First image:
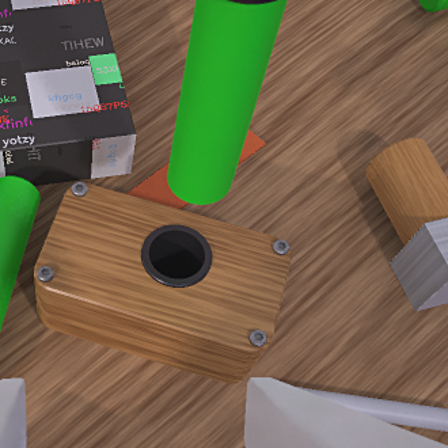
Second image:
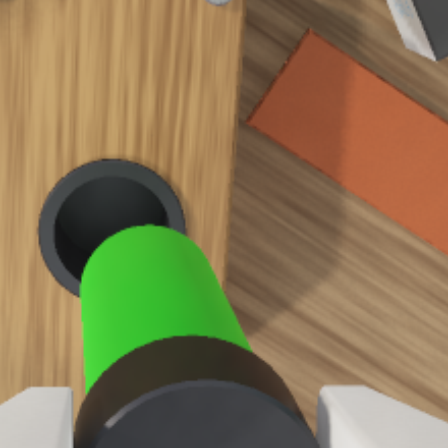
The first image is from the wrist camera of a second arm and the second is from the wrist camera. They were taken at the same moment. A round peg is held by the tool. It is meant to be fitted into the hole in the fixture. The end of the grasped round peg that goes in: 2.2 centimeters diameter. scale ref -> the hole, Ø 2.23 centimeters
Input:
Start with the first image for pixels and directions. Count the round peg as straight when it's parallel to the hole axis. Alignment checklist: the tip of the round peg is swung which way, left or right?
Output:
right
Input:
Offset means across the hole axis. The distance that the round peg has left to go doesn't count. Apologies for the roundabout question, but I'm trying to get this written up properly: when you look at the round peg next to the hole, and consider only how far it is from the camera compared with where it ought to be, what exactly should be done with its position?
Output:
Move it closer to the camera
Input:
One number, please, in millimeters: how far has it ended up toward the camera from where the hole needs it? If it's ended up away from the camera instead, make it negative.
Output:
-5 mm
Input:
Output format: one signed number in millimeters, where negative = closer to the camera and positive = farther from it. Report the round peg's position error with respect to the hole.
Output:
5
